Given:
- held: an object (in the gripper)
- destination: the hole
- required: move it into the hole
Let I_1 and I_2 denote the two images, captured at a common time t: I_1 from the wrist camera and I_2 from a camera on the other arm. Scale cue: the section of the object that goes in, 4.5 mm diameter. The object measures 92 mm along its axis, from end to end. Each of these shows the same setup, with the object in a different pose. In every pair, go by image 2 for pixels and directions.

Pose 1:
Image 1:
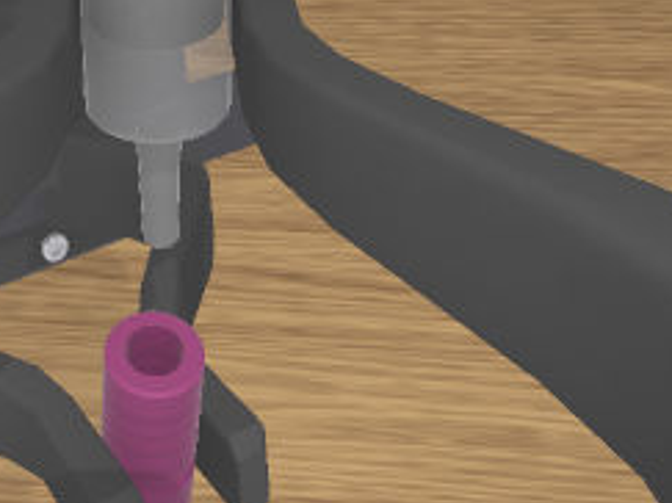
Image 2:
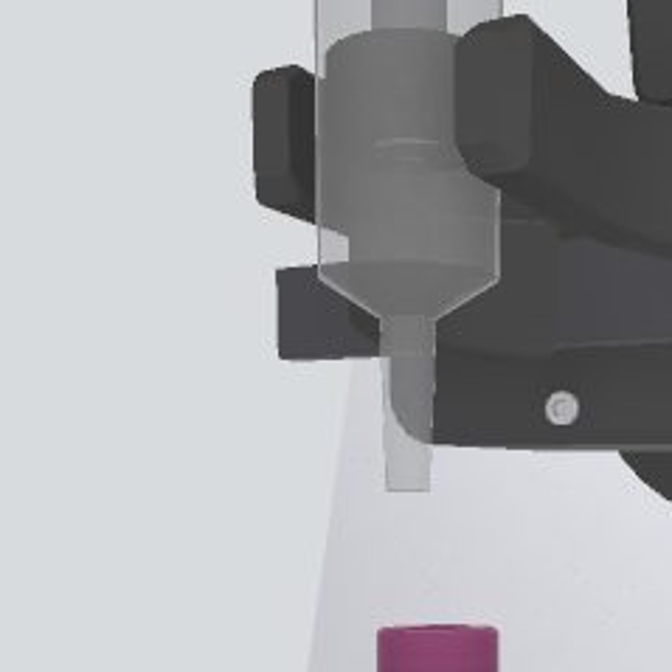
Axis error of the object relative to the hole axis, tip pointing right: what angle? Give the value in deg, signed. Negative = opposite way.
-1

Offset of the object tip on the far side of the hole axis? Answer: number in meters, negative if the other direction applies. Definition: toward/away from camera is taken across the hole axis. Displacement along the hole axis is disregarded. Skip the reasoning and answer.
-0.0038

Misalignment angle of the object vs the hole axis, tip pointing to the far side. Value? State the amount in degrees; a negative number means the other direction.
6
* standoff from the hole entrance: 0.0114 m

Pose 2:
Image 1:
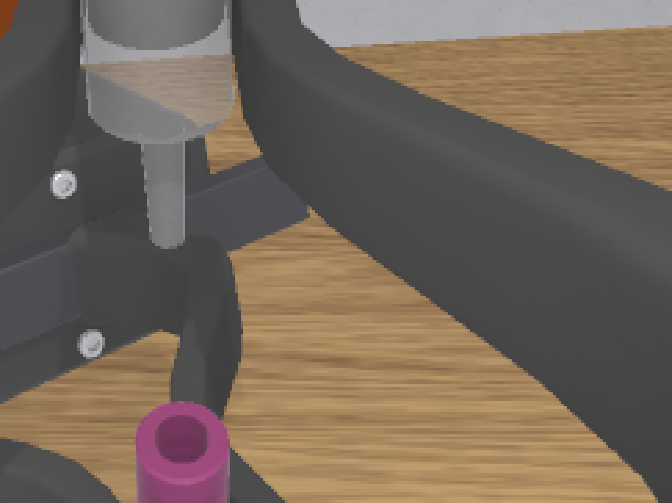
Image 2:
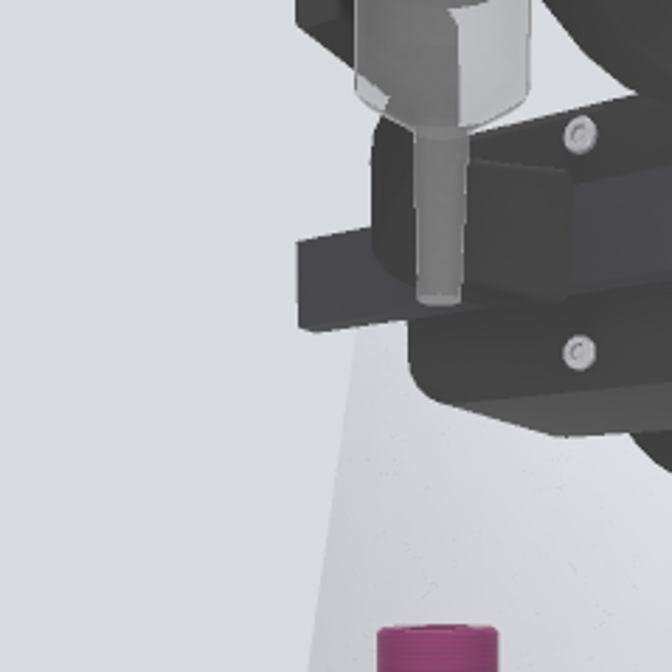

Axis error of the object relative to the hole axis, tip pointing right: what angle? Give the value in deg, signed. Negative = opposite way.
-1

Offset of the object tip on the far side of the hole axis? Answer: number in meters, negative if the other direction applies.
-0.0016

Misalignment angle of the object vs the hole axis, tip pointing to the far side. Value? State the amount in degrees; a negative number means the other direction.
1
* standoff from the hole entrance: 0.0271 m

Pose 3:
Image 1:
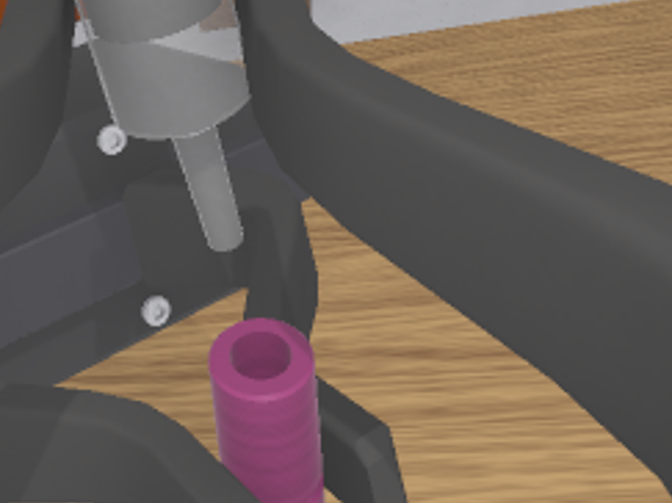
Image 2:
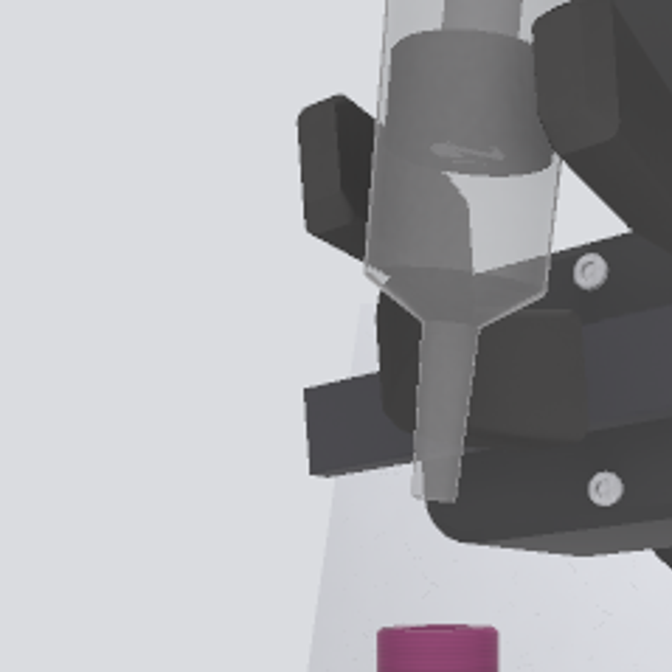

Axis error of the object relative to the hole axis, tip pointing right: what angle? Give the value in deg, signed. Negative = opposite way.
-6

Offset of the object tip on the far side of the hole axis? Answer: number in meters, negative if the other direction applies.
-0.0049

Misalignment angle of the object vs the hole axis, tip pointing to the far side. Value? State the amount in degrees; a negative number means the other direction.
7
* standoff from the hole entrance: 0.0106 m
